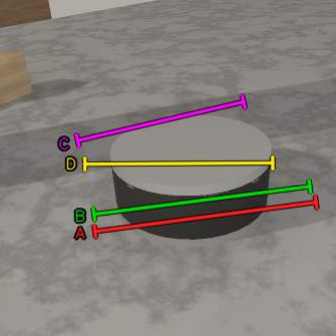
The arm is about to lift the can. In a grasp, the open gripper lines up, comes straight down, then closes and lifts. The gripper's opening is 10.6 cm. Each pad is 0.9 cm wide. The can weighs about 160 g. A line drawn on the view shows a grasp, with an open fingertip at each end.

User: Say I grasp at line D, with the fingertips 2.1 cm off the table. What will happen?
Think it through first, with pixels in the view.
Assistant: Open fingertips: (84, 164) and (272, 162)
Way in: clear.
The fingers overlap it by 1.4 cm from their tips.
Width at the pads: 8.4 cm
Once gripped, the pads press on it head-on.
Weight: about 160 g
Center of mass: (190, 173), 0.5 cm horizontally from the middle of where it's gripped
The pads can hold that.
Answer: It's held firmly, and lifts cleanly.
